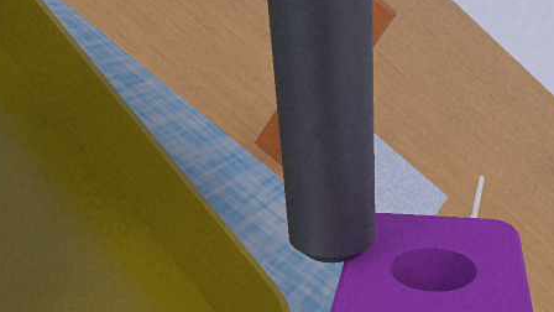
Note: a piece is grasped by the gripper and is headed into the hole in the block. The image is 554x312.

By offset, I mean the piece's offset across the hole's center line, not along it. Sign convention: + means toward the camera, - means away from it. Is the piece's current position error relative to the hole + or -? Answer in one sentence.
The error is -.
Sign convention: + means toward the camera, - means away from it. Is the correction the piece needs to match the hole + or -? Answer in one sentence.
The correction is +.
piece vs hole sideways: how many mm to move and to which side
11.9 mm, right
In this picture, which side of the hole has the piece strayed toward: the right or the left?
It has strayed toward the left.
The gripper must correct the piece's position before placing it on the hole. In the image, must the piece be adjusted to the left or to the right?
To the right
